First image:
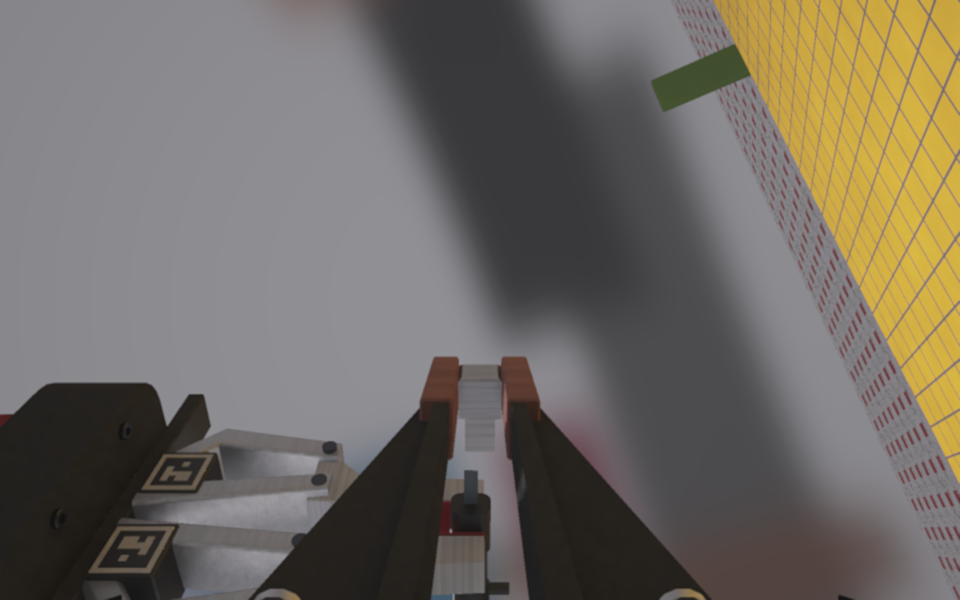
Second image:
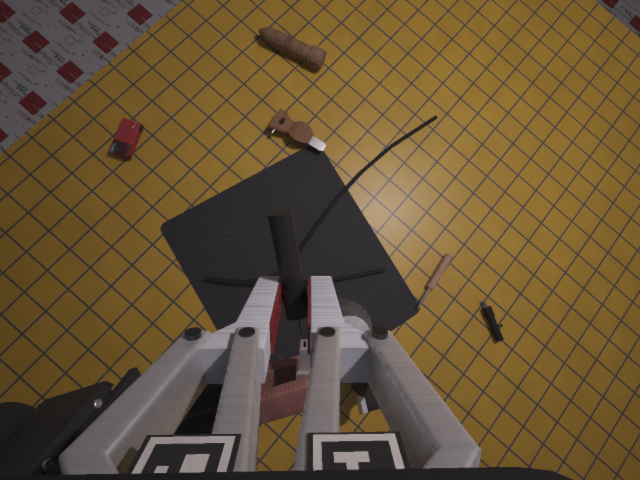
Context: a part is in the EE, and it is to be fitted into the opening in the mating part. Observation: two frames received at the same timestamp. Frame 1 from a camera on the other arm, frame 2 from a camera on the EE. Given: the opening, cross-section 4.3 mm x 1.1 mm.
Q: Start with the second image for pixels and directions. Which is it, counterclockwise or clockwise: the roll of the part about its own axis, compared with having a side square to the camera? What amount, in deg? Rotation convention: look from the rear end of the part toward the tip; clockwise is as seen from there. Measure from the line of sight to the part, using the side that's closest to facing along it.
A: Can't tell exactly from this view: probably between 37° clockwise and 9° counterclockwise. A closer look or another angle would help.
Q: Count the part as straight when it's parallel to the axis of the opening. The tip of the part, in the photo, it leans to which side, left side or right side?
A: right
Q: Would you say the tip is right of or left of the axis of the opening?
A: left
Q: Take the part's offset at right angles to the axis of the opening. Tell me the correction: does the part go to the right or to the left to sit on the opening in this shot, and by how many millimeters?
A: To the right, 1.2 millimeters
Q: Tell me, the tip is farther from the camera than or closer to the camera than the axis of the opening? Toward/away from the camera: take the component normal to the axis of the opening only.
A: closer
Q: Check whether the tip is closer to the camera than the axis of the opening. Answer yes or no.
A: yes
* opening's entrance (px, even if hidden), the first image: (480, 446)
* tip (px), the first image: (470, 470)
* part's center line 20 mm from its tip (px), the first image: (470, 533)
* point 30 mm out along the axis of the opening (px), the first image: (480, 530)
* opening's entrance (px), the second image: (304, 344)
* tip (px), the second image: (302, 333)
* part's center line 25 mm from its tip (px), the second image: (292, 281)
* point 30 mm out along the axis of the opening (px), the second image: (304, 283)
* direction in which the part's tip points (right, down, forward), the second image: [0.14, 0.94, 0.30]
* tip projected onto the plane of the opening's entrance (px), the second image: (302, 347)
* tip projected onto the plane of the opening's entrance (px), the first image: (470, 449)
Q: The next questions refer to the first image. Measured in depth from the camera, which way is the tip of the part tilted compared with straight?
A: Away from the camera
